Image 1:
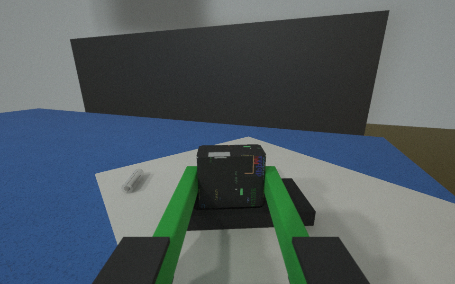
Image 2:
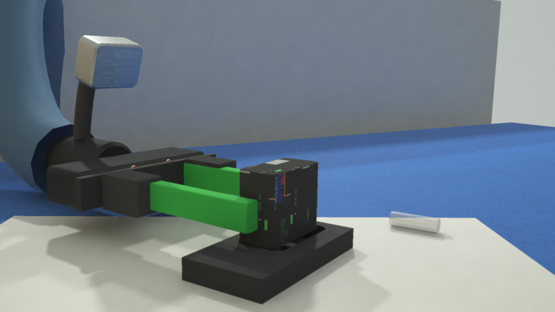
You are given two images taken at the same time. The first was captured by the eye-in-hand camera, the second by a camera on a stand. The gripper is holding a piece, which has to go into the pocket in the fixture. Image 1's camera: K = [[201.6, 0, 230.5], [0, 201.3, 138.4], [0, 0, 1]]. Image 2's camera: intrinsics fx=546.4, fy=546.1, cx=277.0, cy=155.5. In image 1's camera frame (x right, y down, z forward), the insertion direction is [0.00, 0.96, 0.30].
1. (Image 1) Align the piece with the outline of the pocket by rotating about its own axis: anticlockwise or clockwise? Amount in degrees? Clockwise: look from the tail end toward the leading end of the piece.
0 degrees

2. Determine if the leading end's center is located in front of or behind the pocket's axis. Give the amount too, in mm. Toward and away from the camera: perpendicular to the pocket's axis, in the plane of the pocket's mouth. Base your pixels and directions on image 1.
in front, 1.5 mm

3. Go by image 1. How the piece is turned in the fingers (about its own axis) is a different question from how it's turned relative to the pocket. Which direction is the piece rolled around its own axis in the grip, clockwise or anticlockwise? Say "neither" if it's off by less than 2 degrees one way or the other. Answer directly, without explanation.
anticlockwise
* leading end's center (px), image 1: (230, 197)
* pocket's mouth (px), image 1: (227, 197)
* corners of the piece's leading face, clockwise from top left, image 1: (201, 190), (258, 188), (264, 206), (198, 208)
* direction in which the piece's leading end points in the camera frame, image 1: [0.00, 0.96, 0.30]
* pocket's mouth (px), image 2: (283, 234)
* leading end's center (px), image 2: (279, 234)
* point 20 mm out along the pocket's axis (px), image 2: (284, 204)
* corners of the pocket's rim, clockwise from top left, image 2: (233, 241), (286, 219), (329, 227), (280, 252)
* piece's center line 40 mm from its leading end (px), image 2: (280, 173)
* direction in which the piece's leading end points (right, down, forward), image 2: [-0.01, 0.99, 0.17]
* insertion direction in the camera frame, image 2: [-0.01, 0.99, 0.17]
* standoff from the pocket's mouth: 0.1 mm
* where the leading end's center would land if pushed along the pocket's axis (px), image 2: (279, 234)
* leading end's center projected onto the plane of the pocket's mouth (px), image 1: (230, 198)

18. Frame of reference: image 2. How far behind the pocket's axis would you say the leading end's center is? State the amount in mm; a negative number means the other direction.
-1.2
